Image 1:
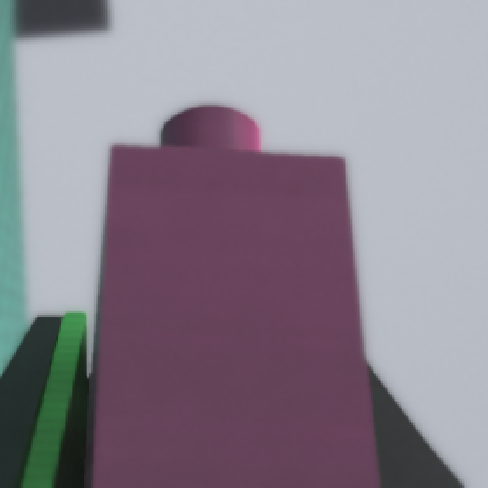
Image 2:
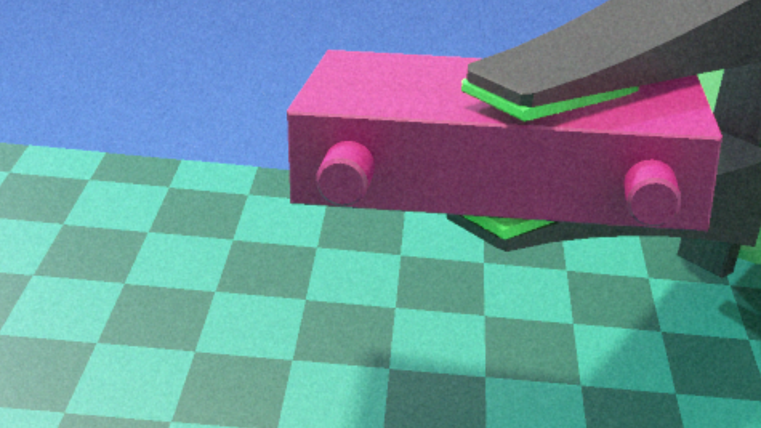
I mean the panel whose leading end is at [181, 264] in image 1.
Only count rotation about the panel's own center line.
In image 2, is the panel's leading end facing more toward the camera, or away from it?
toward
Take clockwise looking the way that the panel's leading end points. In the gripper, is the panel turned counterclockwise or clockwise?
clockwise
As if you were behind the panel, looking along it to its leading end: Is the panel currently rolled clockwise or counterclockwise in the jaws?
clockwise
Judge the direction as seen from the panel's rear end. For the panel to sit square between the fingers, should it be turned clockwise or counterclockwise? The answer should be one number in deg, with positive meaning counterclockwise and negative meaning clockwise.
5.8
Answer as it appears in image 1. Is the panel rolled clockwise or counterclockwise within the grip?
clockwise
